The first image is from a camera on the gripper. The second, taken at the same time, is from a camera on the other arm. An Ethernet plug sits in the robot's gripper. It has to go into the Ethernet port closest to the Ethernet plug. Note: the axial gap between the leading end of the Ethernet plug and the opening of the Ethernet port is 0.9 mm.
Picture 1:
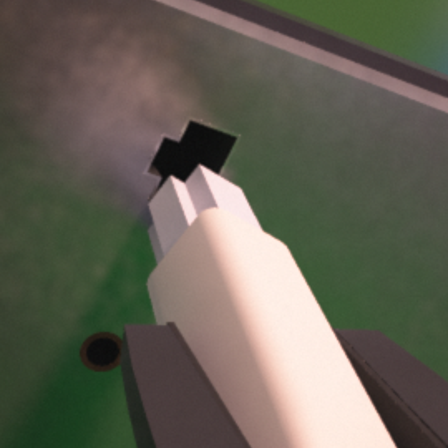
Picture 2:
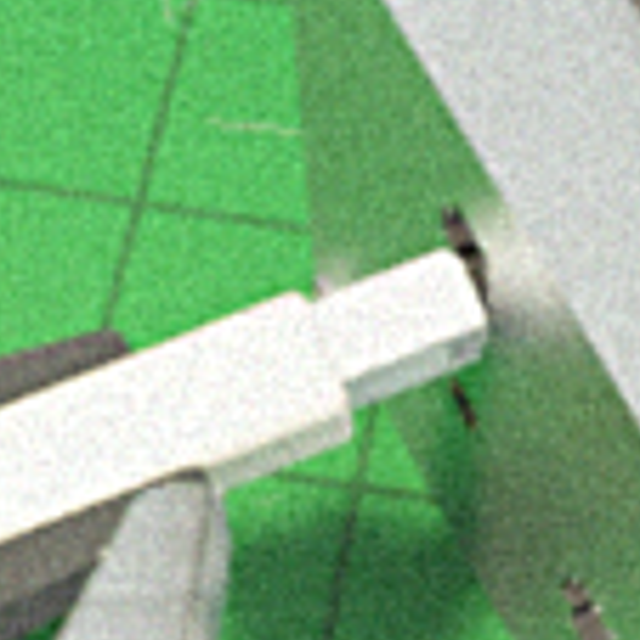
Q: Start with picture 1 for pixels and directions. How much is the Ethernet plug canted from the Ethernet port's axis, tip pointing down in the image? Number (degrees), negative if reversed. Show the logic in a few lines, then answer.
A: Tip at [193, 208]
30 mm back along its center line: [246, 343]
If it were straight, that would be at [276, 329]
The difference has a component of 15.0 px down in the image
At about 8.48 px/mm, that's 15.0 / 8.48 = 1.8 mm
Its back end leans asin(1.8 / 30) = 3° that way, so its tip points up in the image
Answer: -3
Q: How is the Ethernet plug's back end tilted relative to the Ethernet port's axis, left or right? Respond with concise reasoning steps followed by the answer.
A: Tip at [193, 208]
30 mm back along its center line: [246, 343]
If it were straight, that would be at [276, 329]
The difference has a component of 27.3 px left
At about 9.53 px/mm, that's 27.3 / 9.53 = 2.9 mm
Its back end leans asin(2.9 / 30) = 6° that way, so its tip points right
Answer: Left
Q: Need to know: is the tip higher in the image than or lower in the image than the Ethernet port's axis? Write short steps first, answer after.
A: Tip at [193, 208], Ethernet port at [194, 168]
Gap along the axis ≈ 0.9 mm
Pushed straight in, it lands at [191, 206]
Its miss has a component of 38.0 px down in the image
Scale that way ≈ 6.94 px/mm
Offset = 38.0 / 6.94 = 5.5 mm
Answer: Lower
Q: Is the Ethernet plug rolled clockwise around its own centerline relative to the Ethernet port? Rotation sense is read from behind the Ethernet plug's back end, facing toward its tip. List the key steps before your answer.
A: Across its tip, its midline runs from [167, 240] to [219, 175]
Matched to the Ethernet port, that would run from [173, 243] to [213, 172]
So it's rolled about 10° clockwise
Answer: Yes
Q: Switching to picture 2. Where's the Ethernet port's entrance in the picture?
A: [470, 261]
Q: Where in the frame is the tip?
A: [470, 308]
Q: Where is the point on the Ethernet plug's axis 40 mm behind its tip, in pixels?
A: [84, 464]
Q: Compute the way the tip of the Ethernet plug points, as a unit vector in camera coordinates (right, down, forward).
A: [0.92, -0.39, 0.10]
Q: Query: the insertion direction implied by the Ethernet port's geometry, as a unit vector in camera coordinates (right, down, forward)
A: [0.89, -0.41, 0.20]
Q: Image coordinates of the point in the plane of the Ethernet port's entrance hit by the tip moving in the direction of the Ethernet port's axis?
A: [478, 305]
